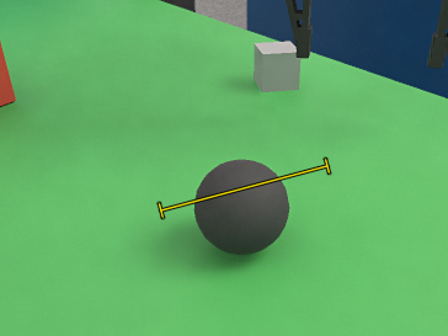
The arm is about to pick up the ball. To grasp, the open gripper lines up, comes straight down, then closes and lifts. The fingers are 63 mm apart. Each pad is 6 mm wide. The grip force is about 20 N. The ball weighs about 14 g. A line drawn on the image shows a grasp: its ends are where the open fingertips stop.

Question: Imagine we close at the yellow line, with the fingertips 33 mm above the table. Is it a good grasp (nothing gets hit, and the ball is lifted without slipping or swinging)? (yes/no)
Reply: no
